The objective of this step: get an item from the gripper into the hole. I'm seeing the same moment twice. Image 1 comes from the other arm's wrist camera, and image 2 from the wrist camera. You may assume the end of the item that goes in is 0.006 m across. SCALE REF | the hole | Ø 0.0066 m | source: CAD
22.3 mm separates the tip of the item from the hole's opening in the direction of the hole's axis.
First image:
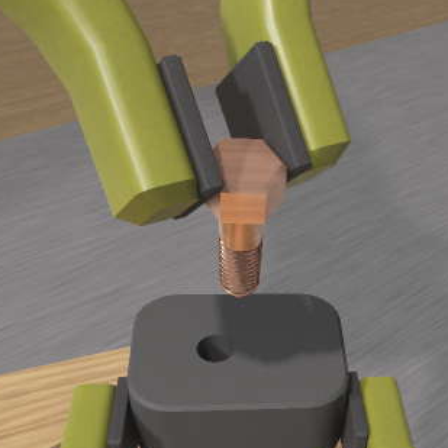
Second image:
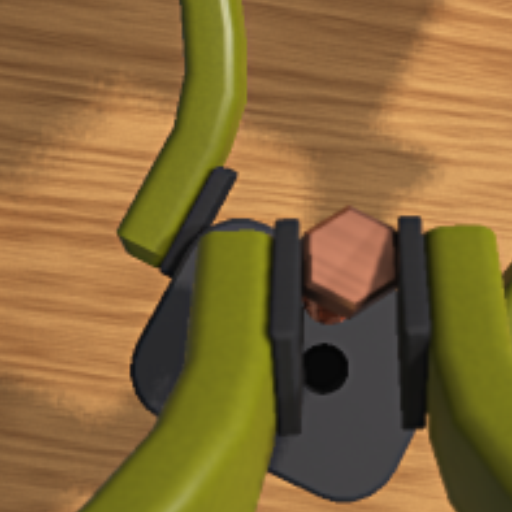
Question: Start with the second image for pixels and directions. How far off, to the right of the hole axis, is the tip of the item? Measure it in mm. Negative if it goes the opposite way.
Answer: 0
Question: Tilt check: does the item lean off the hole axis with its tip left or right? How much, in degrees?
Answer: left, 3.7 deg
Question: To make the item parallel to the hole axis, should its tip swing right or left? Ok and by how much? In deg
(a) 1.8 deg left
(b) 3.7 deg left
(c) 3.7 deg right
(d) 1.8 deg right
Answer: c
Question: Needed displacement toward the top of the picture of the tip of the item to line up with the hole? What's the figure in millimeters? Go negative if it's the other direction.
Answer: -9
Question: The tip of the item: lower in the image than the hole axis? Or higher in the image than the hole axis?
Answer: higher
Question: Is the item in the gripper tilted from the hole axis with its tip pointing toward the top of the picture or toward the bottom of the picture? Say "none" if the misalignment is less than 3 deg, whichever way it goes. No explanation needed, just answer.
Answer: down
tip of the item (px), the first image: (239, 281)
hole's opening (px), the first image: (215, 348)
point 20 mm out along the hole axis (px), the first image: (211, 259)
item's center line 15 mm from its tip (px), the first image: (241, 210)
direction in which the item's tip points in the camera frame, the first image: [-0.12, 0.55, 0.83]
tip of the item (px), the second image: (328, 300)
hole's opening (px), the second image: (323, 369)
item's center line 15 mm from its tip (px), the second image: (343, 273)
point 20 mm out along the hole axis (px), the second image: (328, 377)
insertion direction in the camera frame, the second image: [-0.18, 0.12, 0.98]
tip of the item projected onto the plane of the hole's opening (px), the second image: (322, 299)
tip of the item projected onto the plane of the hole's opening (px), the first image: (241, 381)
